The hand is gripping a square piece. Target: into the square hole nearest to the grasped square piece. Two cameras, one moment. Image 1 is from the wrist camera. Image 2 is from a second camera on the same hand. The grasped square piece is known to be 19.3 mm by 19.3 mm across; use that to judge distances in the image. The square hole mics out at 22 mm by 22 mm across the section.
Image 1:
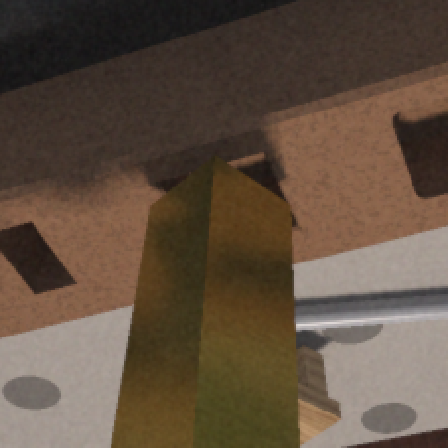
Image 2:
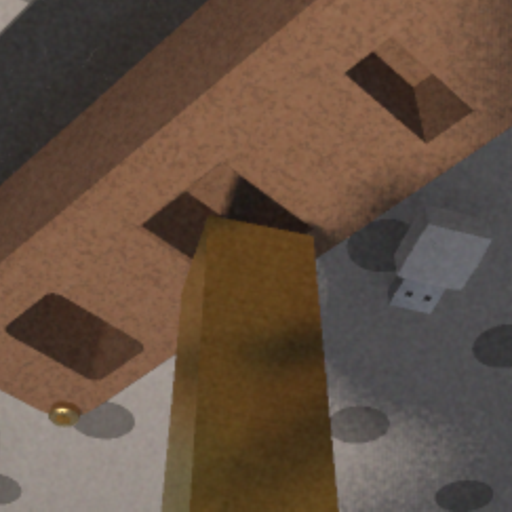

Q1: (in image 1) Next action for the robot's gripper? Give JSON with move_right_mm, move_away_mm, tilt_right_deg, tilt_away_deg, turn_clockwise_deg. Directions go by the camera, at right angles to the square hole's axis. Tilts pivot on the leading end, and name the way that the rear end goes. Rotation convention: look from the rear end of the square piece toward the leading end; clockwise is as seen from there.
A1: {"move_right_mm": 2.0, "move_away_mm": 5.4, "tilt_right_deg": 3, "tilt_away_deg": -1, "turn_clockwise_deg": 28}
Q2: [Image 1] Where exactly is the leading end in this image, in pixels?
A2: (220, 205)
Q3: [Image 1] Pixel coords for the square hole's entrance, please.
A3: (230, 206)
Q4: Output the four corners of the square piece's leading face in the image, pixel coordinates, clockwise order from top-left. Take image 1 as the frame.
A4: (150, 206), (215, 154), (291, 205), (224, 252)
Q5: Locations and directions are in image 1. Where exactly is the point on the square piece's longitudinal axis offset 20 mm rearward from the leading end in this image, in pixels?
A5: (214, 298)
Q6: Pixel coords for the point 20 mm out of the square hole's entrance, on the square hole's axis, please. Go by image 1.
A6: (231, 293)
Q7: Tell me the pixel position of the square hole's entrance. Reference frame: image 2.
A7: (225, 228)
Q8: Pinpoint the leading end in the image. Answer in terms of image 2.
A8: (246, 264)
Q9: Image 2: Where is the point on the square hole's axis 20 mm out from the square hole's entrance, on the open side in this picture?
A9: (217, 320)
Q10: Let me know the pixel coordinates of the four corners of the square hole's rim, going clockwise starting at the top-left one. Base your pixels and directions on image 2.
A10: (140, 228), (222, 164), (309, 228), (227, 285)
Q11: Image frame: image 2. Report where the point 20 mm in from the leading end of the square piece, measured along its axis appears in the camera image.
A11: (245, 358)
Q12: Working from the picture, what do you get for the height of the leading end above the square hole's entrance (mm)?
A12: 4.7 mm
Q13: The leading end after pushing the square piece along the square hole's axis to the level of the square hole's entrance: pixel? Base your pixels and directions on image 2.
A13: (247, 244)
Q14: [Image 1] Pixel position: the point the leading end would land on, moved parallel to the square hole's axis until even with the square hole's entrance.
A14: (220, 187)
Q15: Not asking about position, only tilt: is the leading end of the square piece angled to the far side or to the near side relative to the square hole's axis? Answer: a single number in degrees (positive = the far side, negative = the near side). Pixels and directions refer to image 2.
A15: +2
